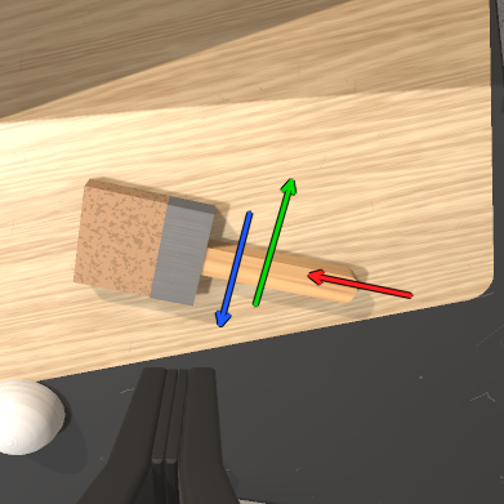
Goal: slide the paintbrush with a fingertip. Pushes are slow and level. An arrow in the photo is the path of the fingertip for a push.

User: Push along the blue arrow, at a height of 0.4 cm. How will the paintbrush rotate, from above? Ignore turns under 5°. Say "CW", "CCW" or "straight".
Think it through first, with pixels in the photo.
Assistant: The push goes from (249, 213) to (220, 324).
In the photo, it goes mostly down.
The center of mass is at (189, 253).
The push's line passes right of the center of mass.
Pushing down, right of the center of mass, turns it clockwise.
Answer: CW
